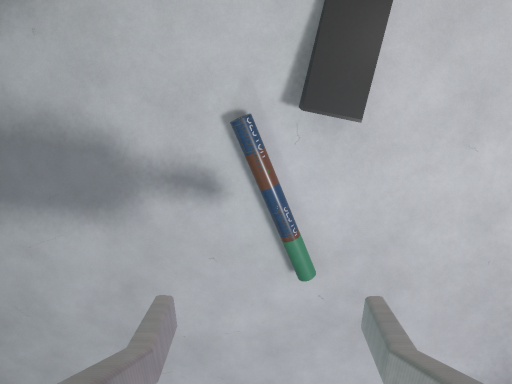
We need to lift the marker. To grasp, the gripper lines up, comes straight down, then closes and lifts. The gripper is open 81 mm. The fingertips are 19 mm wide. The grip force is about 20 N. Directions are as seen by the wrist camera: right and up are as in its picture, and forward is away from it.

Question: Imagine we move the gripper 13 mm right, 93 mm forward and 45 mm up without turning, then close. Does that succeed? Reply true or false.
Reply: false
